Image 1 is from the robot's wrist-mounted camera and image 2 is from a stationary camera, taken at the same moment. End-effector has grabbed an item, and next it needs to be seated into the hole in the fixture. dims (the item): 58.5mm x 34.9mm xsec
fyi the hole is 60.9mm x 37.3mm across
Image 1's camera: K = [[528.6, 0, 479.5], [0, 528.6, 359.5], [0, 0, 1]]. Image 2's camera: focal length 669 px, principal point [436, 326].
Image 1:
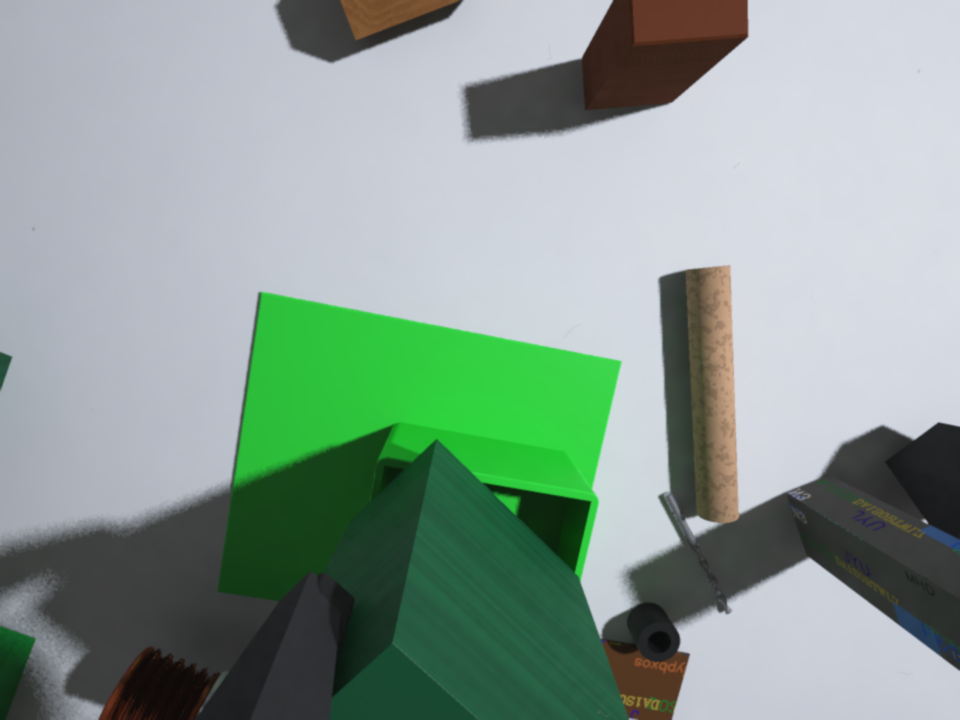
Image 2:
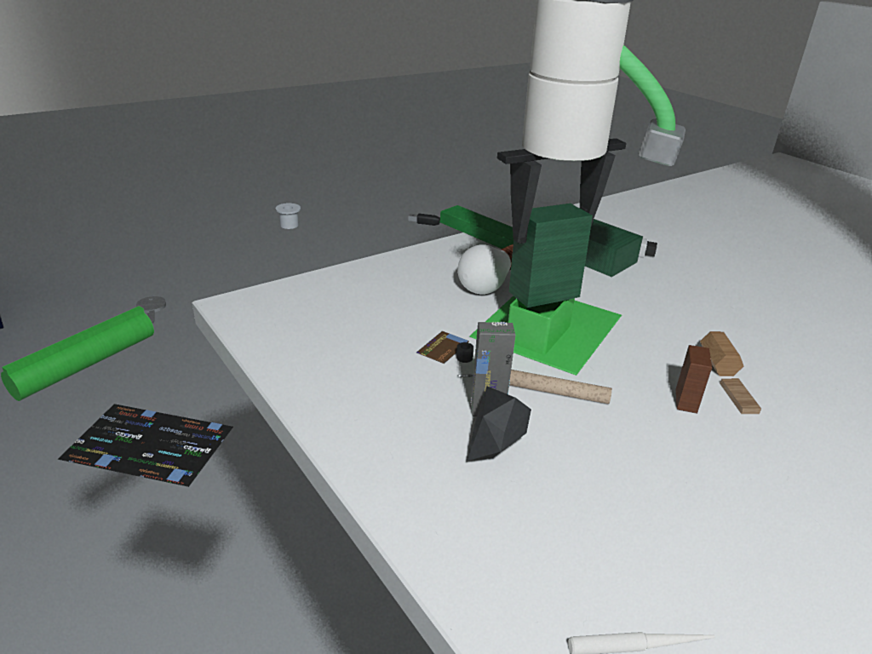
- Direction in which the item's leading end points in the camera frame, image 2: [-0.03, 0.87, 0.50]
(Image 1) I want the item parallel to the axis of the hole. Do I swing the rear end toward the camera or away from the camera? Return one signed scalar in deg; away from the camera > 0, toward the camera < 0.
-1
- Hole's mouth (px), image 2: [543, 297]
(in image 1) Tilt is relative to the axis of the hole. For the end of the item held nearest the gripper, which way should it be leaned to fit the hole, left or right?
right
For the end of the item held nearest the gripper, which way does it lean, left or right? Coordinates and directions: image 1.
left
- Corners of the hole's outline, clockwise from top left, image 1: [384, 465], [591, 501], [564, 618], [362, 586]
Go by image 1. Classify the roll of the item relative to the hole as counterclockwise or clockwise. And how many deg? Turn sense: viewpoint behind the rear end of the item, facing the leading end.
Clockwise, 35 degrees
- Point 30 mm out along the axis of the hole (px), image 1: [482, 604]
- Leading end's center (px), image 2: [544, 294]
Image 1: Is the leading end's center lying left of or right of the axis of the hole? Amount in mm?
Left, 3.4 mm
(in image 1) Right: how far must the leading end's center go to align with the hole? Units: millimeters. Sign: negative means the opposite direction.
3.4
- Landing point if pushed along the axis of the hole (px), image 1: [465, 545]
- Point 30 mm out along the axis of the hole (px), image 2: [547, 270]
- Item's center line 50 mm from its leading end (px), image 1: [462, 680]
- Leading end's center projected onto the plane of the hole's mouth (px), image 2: [544, 296]
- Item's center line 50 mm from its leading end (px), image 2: [550, 246]
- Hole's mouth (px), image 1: [476, 543]
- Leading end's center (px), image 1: [465, 549]
